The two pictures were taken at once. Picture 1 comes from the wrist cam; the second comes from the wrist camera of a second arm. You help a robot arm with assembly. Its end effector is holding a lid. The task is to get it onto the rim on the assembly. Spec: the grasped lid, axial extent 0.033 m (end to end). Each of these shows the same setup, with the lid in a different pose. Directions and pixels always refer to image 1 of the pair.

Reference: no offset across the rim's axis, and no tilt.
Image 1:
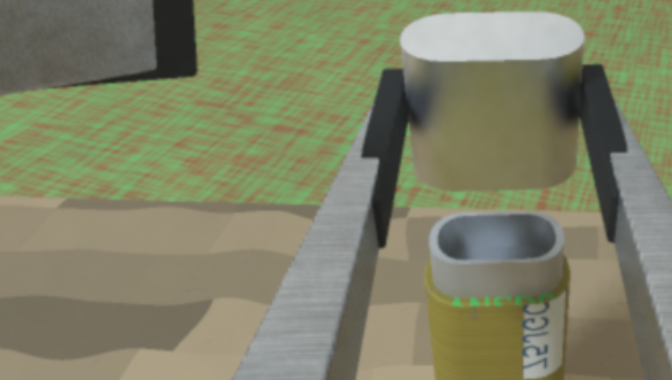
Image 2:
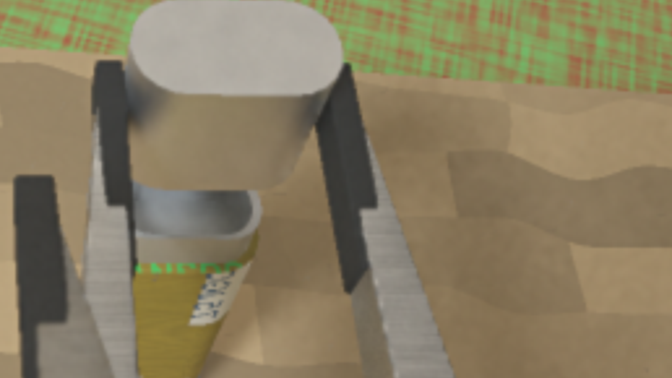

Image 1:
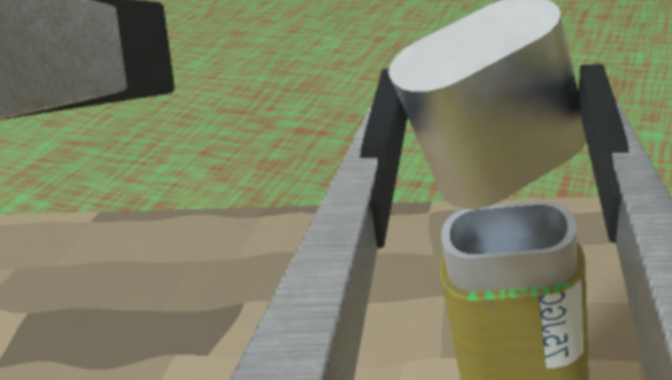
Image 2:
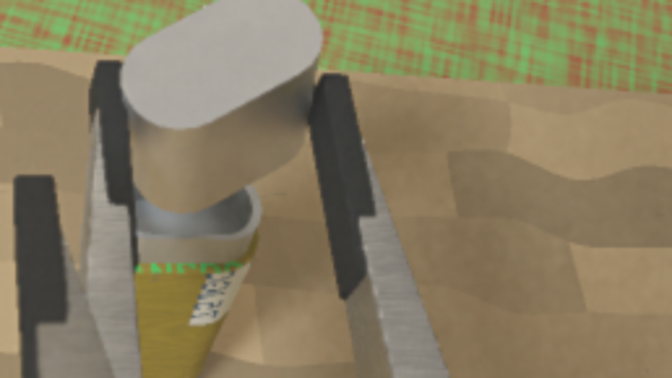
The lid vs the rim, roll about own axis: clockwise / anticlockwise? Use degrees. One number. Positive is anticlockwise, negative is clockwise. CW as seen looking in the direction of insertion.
28

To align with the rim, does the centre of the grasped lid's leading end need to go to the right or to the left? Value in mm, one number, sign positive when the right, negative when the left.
-3.1

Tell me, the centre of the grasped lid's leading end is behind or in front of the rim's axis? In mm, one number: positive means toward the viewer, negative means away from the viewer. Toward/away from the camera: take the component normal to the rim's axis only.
-0.6

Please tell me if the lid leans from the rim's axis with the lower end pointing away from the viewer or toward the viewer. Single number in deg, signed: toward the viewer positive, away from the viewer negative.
-2

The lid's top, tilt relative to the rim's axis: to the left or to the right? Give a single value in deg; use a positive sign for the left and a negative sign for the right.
10

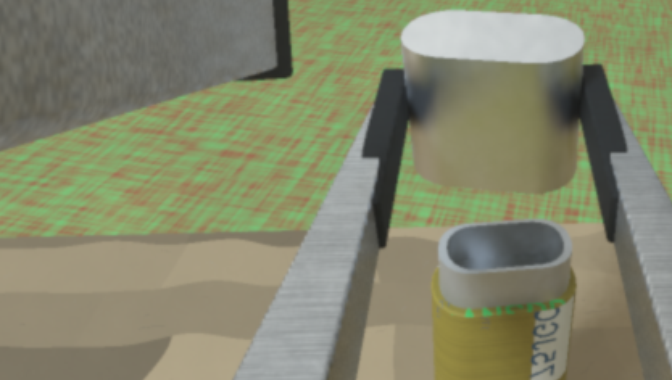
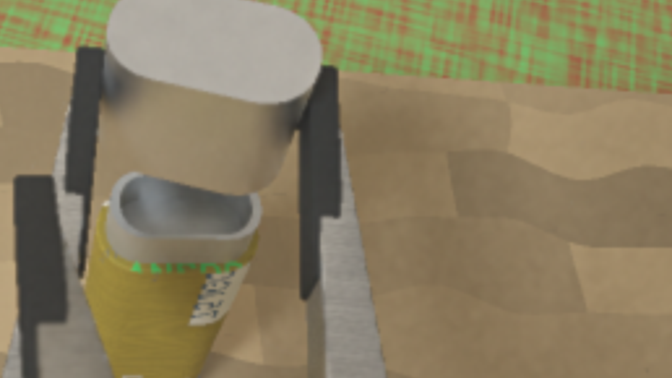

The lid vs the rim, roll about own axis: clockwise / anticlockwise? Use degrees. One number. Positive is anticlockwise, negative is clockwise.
-17

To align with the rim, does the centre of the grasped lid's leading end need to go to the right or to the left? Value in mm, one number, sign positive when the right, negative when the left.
3.2

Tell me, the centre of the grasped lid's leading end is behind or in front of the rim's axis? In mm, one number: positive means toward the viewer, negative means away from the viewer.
0.5

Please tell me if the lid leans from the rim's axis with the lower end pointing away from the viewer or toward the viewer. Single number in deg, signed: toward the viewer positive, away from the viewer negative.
-2

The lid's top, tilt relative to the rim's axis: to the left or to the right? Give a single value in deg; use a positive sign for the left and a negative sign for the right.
2

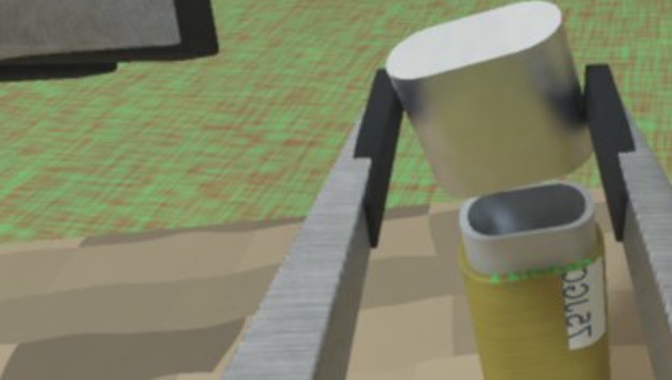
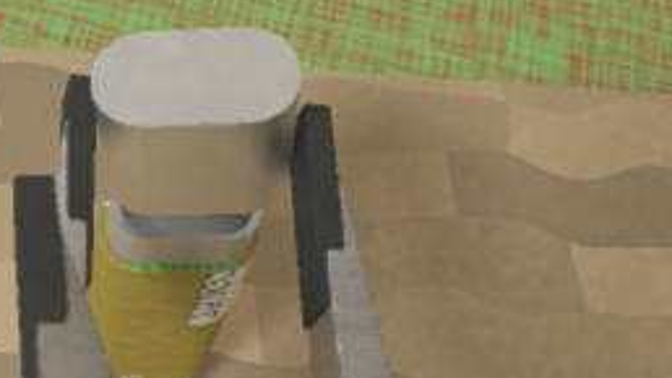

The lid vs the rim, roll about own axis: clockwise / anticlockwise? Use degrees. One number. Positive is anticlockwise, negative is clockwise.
-4

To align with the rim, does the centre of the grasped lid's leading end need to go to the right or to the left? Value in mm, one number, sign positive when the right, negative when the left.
1.0

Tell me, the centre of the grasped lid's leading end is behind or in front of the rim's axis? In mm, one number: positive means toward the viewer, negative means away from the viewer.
2.4

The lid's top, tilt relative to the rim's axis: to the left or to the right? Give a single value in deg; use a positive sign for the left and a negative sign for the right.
10
